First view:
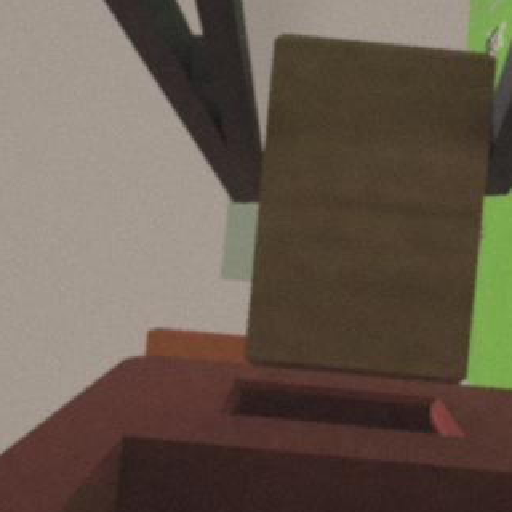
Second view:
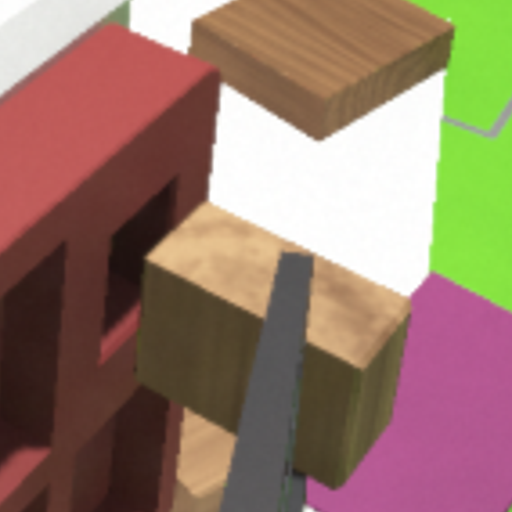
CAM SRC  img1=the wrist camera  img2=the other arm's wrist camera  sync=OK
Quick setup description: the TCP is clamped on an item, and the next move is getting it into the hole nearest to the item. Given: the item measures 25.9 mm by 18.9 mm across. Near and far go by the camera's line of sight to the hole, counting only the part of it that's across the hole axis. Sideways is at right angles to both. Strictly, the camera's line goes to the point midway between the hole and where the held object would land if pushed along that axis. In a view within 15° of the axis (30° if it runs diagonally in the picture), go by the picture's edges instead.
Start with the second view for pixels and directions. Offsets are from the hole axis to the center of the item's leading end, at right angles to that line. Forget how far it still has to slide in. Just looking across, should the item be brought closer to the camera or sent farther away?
closer
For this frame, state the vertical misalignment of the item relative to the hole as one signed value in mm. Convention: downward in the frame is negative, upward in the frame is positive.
-0.6 mm
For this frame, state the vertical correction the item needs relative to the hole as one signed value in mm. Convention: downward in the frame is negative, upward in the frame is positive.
+0.6 mm
